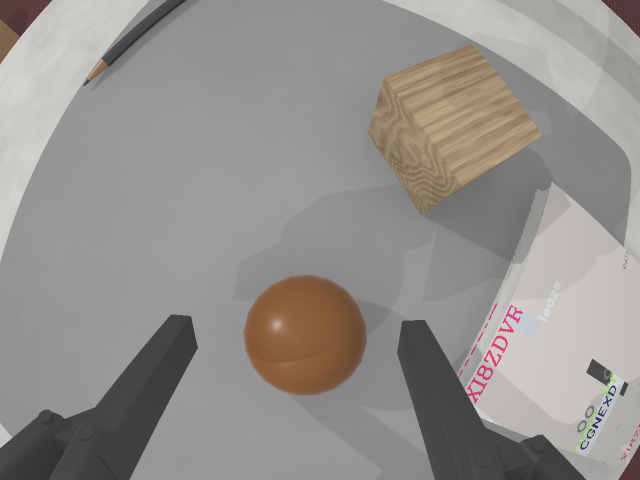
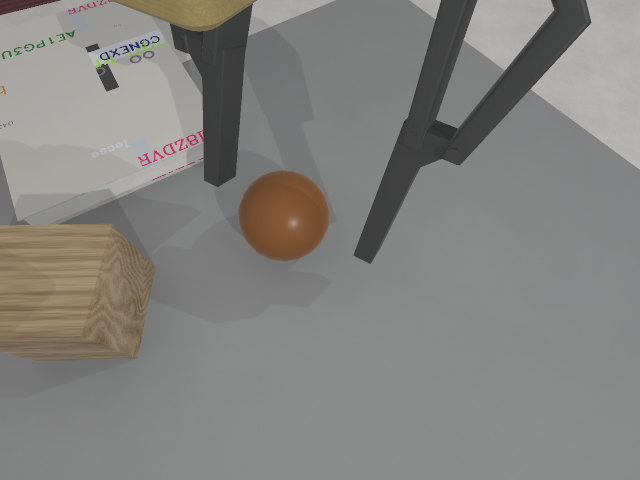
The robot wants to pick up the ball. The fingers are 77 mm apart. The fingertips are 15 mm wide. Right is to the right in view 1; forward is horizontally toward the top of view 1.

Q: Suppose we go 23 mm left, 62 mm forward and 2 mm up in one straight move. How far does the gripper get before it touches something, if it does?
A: All the way
